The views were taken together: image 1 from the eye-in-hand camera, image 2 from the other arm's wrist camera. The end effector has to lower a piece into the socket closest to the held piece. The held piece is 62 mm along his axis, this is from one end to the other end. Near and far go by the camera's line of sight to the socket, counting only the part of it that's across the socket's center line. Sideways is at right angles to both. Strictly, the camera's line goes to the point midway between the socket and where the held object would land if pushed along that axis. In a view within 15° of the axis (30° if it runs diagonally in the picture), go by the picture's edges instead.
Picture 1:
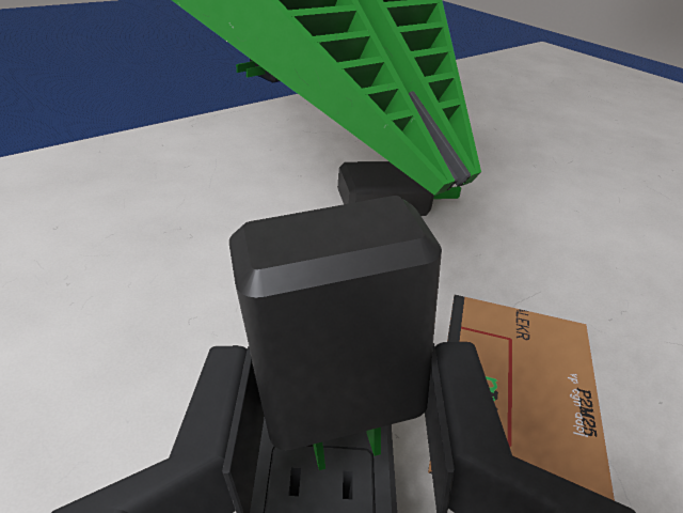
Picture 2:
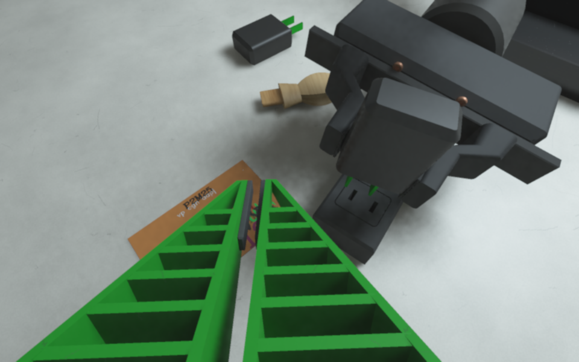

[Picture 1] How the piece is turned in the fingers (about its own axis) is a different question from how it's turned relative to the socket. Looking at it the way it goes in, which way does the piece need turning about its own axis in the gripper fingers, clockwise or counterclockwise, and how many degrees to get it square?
15° clockwise

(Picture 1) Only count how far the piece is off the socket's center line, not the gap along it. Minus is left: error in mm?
5 mm

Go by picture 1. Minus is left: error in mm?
5 mm

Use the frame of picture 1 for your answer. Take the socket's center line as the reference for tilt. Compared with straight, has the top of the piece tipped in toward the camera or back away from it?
It has tipped 3 degrees in toward the camera.

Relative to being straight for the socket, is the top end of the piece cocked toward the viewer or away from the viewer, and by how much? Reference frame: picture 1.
Toward the viewer, 3°

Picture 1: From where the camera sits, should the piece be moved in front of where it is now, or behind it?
in front

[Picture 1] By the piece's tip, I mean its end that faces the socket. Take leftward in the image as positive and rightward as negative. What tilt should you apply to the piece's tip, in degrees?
7°

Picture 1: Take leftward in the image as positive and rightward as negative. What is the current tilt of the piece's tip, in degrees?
-7°

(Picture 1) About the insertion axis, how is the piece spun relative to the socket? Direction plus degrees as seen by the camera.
CCW 15°

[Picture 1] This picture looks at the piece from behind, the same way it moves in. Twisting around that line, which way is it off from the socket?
Counterclockwise.

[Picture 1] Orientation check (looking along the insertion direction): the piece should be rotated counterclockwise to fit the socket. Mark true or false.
False
